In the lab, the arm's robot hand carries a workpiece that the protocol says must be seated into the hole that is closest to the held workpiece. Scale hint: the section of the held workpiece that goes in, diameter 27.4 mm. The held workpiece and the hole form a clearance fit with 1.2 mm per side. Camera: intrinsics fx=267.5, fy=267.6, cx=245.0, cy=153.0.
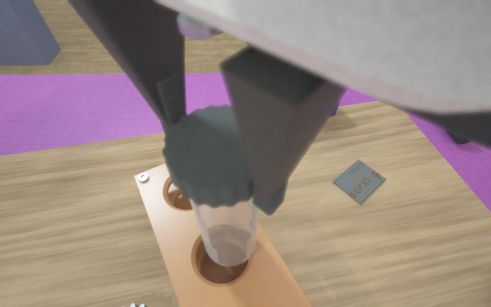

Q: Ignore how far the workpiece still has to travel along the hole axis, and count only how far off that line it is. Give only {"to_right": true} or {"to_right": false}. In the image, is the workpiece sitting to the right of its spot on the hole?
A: {"to_right": true}
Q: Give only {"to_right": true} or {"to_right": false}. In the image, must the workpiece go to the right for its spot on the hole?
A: {"to_right": false}
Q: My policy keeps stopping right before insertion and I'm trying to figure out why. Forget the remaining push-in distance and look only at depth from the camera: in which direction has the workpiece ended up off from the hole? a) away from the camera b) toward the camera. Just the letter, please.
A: a
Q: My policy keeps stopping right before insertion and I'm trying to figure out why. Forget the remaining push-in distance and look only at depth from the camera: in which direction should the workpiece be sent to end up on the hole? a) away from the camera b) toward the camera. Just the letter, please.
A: b
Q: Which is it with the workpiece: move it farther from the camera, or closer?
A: Move it closer to the camera, 3.7 mm.
